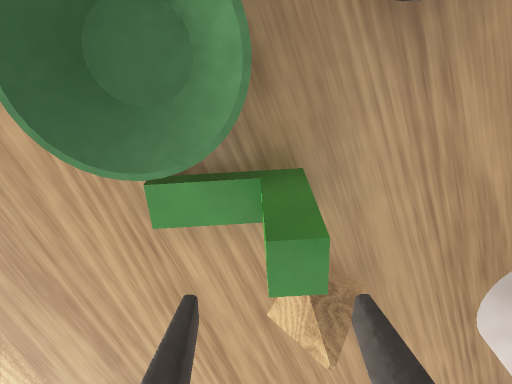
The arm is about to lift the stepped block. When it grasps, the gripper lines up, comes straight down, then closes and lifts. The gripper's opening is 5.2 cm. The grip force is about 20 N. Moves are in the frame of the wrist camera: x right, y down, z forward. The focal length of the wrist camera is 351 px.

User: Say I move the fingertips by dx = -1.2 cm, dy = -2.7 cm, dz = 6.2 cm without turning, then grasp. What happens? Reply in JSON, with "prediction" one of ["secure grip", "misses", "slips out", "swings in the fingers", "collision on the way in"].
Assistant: {"prediction": "collision on the way in"}
